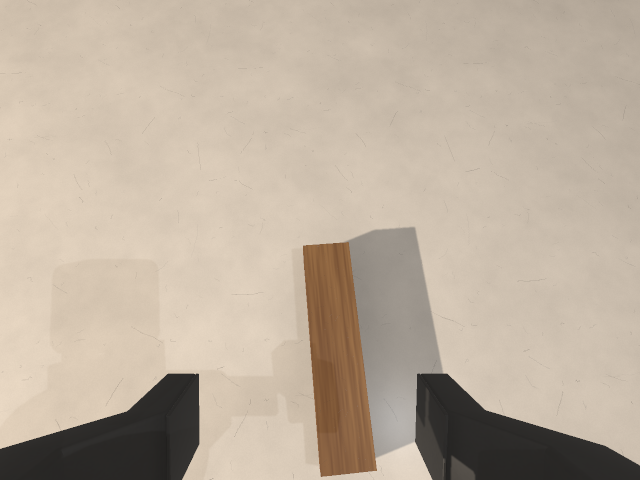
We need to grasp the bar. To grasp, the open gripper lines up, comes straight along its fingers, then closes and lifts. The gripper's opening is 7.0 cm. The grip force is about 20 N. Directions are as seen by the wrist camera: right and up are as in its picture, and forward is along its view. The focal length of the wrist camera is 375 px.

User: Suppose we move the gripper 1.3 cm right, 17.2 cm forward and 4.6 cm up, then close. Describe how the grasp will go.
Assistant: It's held firmly, and lifts cleanly.
